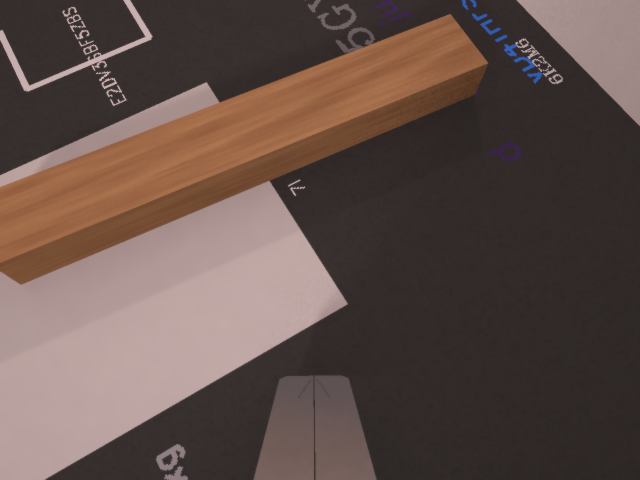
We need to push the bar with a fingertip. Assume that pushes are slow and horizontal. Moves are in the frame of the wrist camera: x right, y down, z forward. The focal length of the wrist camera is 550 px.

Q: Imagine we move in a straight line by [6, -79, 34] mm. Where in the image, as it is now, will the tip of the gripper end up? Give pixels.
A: [338, 58]

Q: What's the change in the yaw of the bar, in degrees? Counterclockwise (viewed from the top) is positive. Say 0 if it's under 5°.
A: 22
